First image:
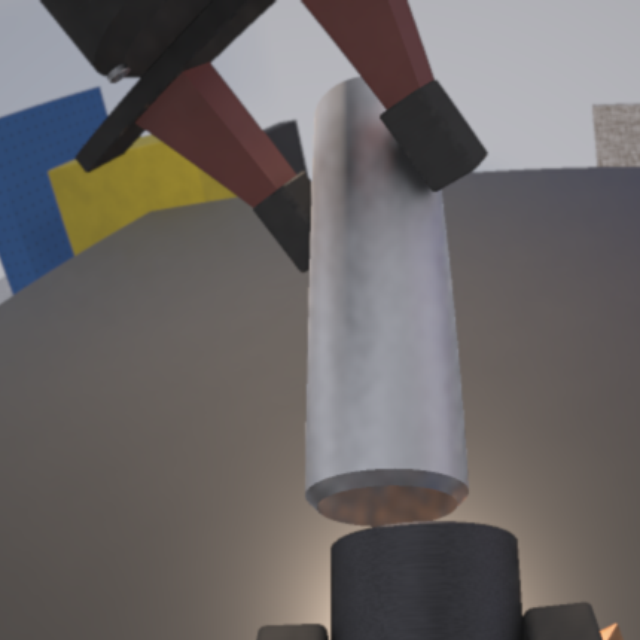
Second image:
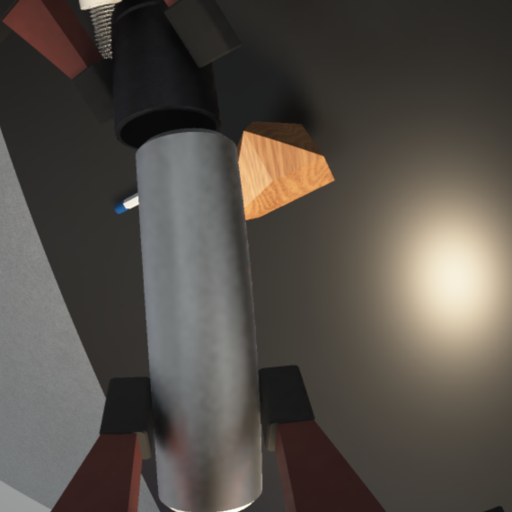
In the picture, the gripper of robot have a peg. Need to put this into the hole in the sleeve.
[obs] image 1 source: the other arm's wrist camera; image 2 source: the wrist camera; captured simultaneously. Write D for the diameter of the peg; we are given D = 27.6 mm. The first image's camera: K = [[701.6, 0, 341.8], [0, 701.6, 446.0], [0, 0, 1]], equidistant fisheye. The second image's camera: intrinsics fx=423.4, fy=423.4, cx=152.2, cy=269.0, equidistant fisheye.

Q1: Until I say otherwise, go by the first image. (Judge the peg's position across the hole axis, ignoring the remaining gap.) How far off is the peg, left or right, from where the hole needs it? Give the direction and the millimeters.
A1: 5.9 mm left
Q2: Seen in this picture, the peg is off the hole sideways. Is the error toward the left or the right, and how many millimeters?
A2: Toward the left, 5.9 mm
